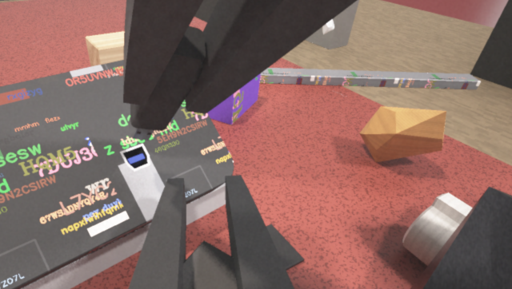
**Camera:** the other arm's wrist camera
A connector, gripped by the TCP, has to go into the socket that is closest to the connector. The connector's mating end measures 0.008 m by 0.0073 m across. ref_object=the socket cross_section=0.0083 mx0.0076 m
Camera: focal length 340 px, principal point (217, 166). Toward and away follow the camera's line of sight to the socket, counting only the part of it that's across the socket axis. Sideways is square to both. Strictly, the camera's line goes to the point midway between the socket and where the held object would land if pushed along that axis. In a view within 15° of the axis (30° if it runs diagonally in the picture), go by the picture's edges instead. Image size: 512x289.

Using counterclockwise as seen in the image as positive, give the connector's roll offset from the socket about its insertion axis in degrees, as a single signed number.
-26.4
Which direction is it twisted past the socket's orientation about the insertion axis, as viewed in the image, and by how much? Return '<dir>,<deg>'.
clockwise,26.4
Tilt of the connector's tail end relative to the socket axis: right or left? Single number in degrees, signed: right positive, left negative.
0.0
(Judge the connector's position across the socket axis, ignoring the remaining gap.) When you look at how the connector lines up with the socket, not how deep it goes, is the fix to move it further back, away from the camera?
No
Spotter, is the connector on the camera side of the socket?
No
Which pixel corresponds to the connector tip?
(140, 130)
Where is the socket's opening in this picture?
(136, 157)
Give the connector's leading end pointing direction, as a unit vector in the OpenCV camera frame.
[-0.41, 0.33, 0.85]
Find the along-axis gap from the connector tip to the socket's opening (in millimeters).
15.5 mm
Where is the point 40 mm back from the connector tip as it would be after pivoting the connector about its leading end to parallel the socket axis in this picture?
(174, 63)
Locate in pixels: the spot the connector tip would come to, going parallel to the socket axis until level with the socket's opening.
(131, 147)
